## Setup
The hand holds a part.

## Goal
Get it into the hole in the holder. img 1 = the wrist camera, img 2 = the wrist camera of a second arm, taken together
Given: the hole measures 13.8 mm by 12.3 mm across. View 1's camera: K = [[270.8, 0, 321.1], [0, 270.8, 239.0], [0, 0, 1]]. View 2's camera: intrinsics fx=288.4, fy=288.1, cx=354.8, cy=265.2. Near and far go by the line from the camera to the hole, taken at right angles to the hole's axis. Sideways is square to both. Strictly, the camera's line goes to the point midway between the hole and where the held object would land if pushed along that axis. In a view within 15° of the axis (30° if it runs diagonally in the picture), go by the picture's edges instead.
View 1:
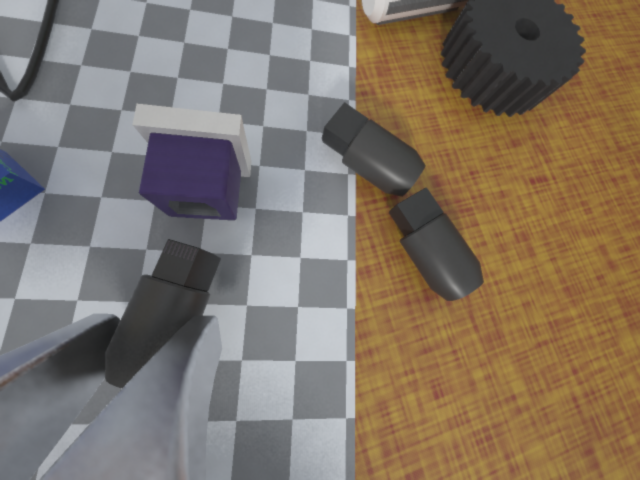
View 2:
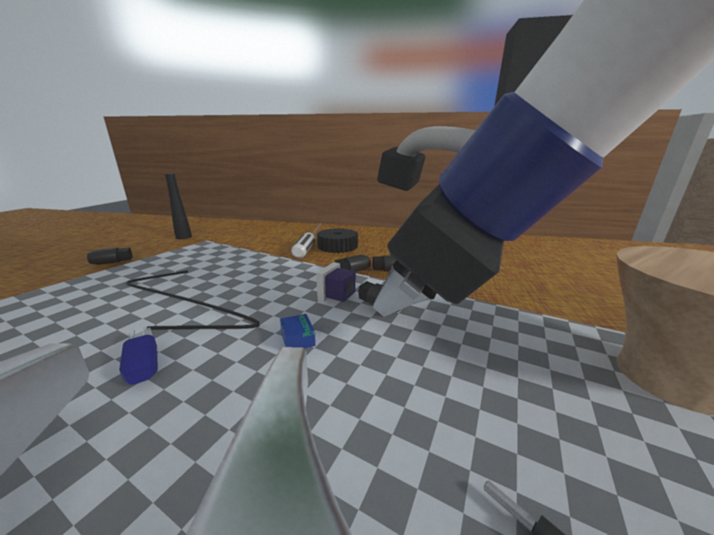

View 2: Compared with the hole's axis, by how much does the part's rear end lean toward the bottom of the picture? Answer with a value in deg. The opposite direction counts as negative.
7

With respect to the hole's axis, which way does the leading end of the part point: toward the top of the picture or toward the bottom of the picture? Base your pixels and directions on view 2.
up

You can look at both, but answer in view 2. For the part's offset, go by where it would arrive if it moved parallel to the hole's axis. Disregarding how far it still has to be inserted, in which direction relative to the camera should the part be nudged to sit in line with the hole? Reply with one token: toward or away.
toward

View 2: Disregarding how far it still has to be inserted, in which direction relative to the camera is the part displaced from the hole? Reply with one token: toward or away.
away

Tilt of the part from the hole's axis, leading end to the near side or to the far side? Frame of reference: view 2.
far side

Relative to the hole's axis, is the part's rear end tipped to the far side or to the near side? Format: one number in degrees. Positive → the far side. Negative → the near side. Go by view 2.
-13
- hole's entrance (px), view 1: [193, 208]
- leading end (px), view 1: [193, 248]
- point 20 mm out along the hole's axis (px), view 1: [184, 273]
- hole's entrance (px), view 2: [349, 286]
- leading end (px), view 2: [363, 289]
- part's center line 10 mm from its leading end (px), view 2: [372, 292]
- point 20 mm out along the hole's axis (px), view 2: [370, 291]
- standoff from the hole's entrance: 12.2 mm
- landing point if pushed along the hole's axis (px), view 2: [350, 286]
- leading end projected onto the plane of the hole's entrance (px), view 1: [198, 209]
